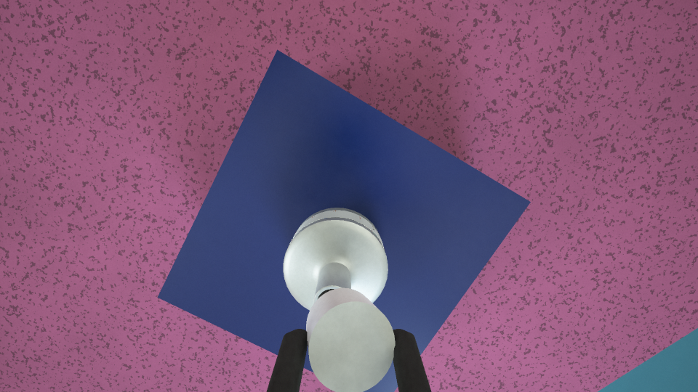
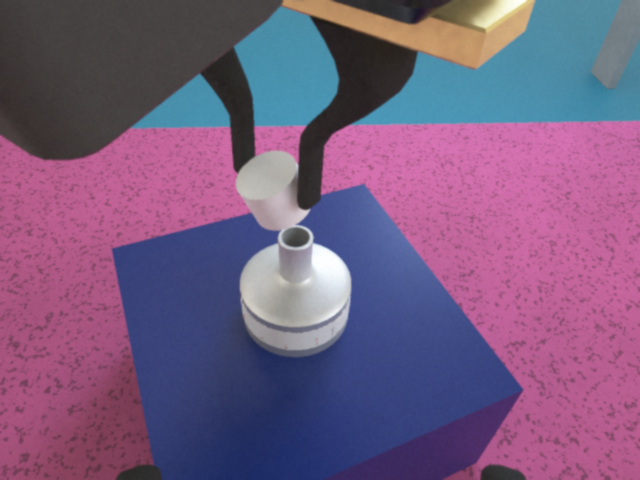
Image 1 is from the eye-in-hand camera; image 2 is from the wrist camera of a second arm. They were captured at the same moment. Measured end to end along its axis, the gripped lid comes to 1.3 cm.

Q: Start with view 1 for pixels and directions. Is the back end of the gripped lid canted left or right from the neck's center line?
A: Right
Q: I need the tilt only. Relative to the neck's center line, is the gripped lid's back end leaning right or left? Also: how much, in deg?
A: Right, 9°
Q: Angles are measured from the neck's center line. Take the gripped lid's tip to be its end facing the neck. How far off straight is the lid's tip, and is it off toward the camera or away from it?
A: 19°, away from the camera
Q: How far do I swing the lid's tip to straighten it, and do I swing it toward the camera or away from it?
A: 19°, toward the camera
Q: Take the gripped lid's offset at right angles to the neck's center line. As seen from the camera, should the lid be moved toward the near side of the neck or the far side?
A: far
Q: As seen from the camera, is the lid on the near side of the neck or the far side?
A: near
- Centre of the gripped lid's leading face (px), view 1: (342, 324)
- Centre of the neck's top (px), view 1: (332, 303)
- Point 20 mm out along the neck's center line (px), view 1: (326, 358)
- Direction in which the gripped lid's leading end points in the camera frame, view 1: [-0.18, 0.10, 0.98]
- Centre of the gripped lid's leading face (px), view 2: (283, 206)
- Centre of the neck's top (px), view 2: (295, 237)
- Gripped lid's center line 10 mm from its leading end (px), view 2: (270, 182)
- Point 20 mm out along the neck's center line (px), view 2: (295, 182)
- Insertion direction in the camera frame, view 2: [-0.03, 0.71, 0.70]
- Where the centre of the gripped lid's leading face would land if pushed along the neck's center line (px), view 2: (284, 235)
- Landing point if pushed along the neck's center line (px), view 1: (343, 298)
